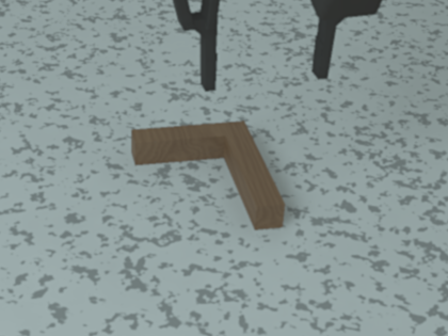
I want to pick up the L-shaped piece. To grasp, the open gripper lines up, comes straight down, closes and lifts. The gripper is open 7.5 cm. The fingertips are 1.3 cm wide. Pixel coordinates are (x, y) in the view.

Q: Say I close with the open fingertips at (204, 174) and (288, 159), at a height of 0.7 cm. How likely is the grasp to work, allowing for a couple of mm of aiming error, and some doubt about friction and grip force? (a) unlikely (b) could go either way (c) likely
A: c
